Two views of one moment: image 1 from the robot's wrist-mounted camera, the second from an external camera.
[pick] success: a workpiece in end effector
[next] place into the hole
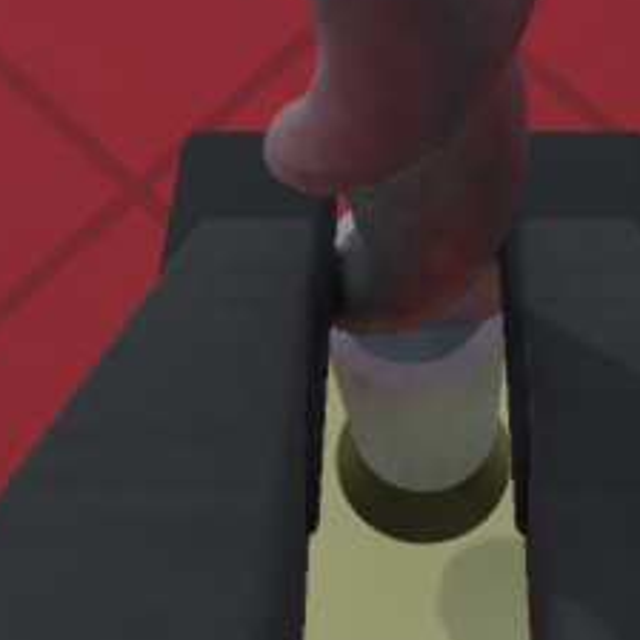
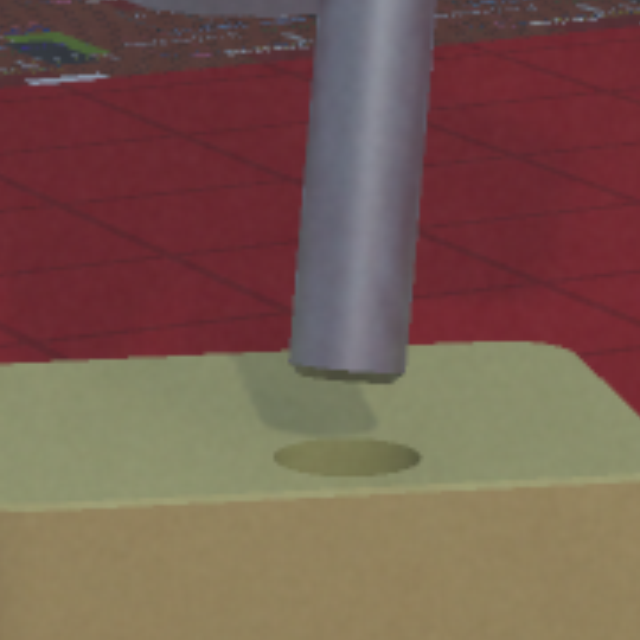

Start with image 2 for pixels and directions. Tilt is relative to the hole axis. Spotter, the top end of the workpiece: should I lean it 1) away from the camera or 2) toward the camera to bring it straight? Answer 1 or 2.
2

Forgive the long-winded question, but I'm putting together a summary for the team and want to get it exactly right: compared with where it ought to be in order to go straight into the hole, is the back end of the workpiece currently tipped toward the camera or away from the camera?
Away

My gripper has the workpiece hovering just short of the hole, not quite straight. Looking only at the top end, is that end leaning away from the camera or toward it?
Away from the camera.

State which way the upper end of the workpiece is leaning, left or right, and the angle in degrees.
Right, 5 degrees

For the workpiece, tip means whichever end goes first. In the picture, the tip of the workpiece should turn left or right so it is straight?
right
